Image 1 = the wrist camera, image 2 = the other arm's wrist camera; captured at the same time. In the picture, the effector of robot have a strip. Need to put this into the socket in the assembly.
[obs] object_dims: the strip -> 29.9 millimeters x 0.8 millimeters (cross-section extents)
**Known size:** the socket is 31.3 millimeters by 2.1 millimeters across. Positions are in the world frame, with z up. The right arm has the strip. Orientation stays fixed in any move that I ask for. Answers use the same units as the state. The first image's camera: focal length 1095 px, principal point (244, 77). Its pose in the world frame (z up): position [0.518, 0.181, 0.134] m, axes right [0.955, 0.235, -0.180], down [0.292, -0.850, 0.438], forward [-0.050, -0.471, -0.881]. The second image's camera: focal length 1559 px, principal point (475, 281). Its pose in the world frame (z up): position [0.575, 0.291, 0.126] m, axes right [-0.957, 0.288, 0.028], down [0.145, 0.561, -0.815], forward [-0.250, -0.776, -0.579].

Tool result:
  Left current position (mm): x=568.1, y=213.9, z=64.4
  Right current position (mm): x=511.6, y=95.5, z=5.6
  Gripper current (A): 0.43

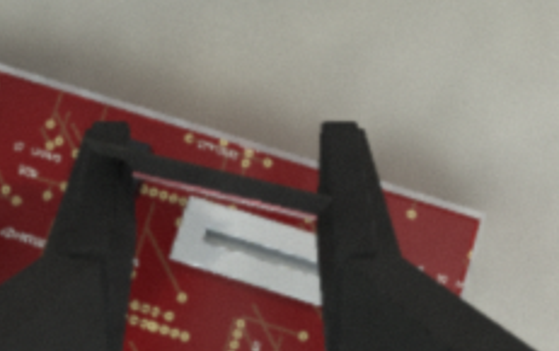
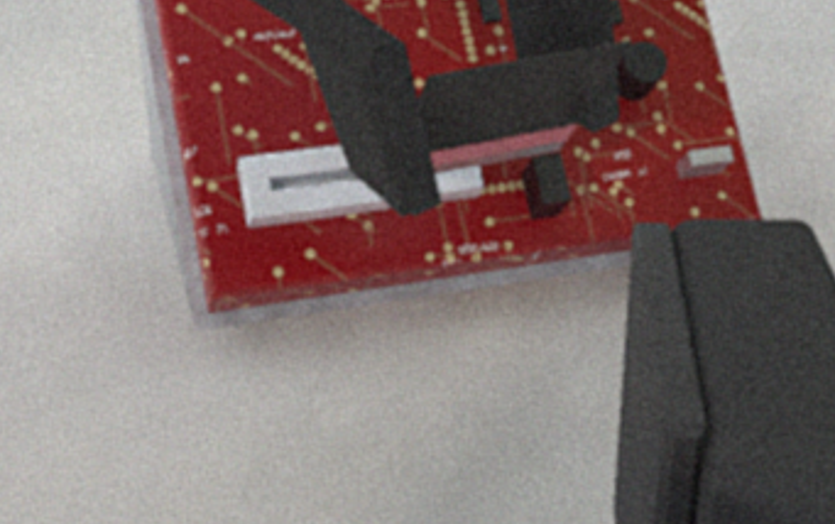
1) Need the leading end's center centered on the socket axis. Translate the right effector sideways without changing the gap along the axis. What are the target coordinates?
x=526.5, y=91.0, z=9.2
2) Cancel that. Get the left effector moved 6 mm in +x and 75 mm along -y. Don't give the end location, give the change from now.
x=6.0, y=-75.0, z=0.0
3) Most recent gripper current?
0.43 A
